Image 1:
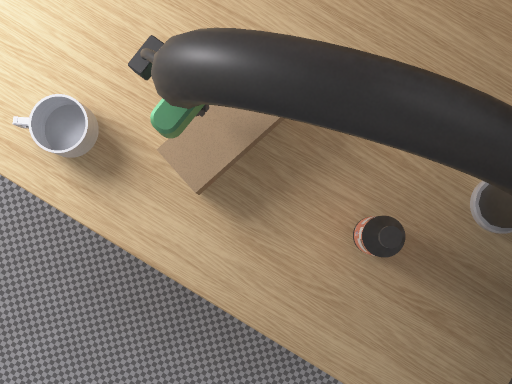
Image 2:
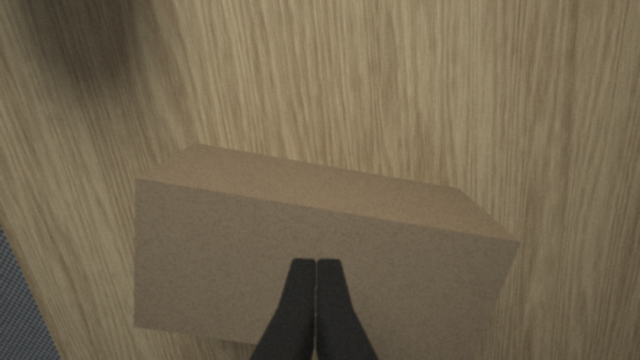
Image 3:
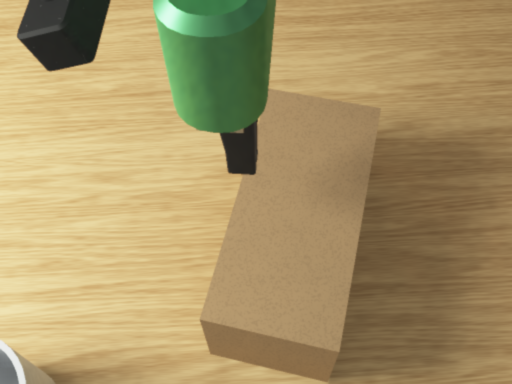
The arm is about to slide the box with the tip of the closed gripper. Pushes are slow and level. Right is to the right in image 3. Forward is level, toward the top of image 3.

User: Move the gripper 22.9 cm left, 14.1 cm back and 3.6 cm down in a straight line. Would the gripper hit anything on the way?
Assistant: No
